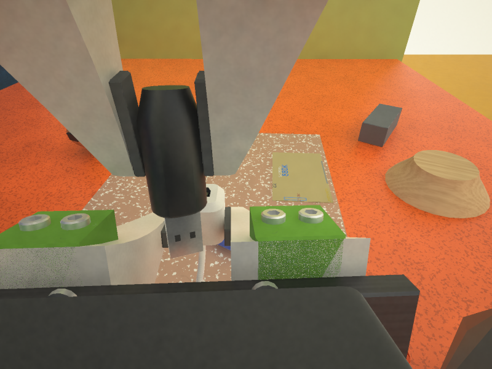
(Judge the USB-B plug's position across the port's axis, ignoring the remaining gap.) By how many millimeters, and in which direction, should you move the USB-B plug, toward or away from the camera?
33.0 mm away from the camera

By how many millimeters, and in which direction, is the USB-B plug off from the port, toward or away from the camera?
33.0 mm toward the camera

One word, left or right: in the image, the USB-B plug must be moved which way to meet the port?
right

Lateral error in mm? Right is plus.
-5.7 mm

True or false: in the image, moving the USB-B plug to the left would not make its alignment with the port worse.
False

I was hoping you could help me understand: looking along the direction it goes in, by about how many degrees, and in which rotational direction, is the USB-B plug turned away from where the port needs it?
20° counterclockwise

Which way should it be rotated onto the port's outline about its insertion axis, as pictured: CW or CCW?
CW

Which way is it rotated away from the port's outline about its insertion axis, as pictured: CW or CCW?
CCW
